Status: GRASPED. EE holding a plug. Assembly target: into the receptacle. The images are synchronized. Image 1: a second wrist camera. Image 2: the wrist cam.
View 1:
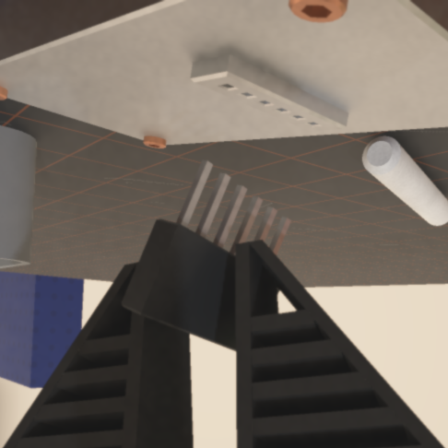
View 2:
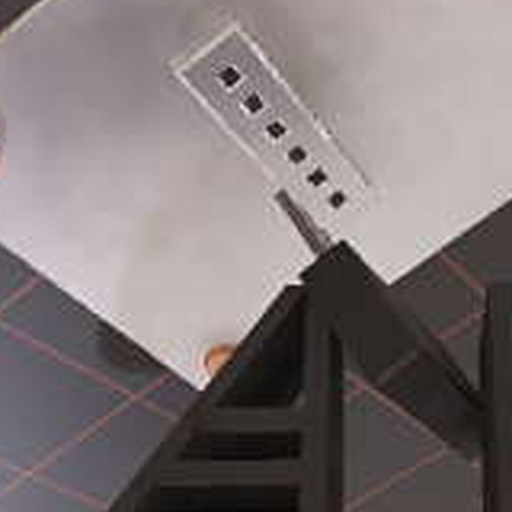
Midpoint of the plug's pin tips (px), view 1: (250, 192)
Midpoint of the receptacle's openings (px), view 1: (273, 107)
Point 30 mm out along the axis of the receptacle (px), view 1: (238, 320)
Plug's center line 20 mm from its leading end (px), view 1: (193, 328)
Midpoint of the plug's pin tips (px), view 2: (329, 242)
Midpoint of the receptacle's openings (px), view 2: (287, 144)
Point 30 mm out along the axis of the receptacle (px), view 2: (381, 349)
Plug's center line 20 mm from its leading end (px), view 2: (443, 406)
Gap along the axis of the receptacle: 12.2 mm
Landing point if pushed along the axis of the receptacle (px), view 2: (296, 170)
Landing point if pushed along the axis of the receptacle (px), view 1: (265, 100)

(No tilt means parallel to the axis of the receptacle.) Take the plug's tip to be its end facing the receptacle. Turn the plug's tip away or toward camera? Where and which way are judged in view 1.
toward

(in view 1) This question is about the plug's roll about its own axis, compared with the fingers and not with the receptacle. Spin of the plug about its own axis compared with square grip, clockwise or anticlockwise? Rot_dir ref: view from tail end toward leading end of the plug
Anticlockwise

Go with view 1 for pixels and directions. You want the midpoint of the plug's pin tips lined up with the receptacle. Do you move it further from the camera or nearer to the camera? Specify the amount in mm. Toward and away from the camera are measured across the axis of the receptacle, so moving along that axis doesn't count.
Further, 2.8 mm

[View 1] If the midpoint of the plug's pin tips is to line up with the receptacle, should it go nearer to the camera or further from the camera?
Further

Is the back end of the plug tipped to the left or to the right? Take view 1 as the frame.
left

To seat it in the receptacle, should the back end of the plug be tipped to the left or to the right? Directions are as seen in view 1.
right

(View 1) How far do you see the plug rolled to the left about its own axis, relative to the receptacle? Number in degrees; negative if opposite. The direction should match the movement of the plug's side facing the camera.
-1

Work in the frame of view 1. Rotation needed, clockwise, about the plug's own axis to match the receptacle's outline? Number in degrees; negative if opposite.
-1

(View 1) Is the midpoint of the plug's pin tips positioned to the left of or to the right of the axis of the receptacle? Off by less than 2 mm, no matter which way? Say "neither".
neither
